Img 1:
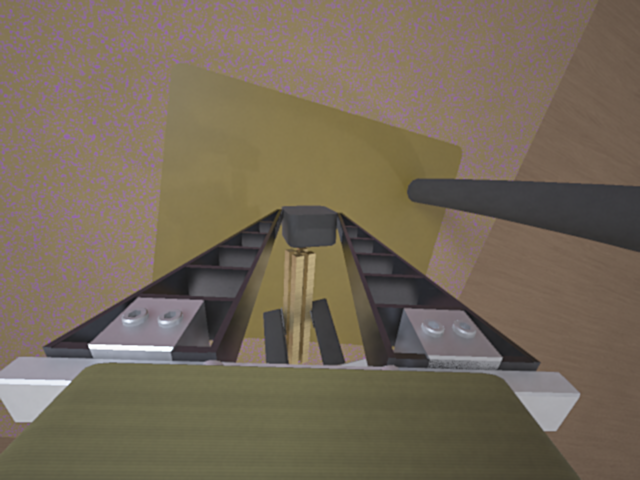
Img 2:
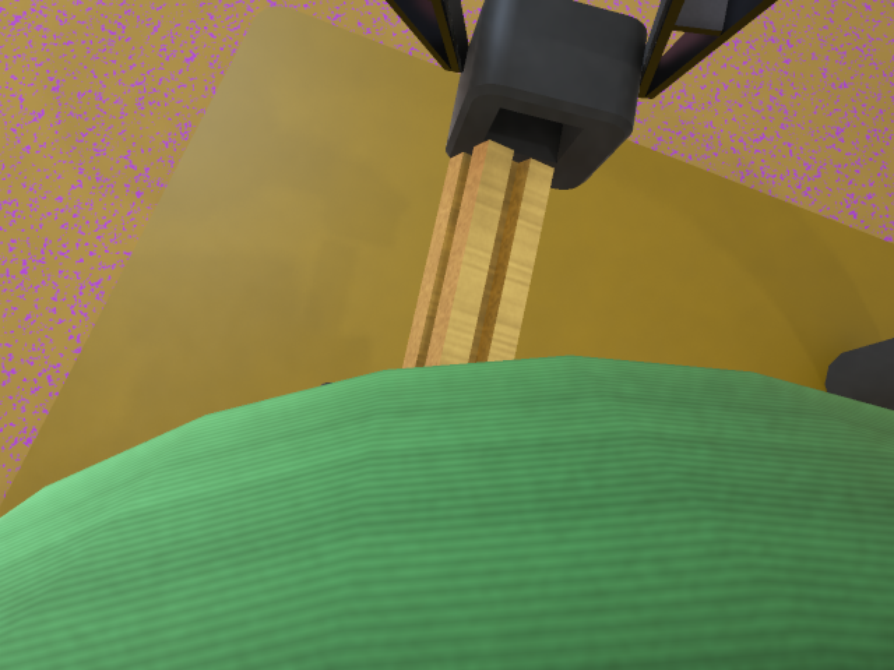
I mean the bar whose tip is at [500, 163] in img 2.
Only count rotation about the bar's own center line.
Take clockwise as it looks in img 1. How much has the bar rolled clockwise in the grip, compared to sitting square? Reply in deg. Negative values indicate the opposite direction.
-26
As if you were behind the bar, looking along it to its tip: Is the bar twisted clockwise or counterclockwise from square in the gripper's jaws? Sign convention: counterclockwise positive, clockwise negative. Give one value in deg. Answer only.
-26
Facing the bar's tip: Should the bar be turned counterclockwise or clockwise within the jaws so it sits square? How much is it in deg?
26° clockwise
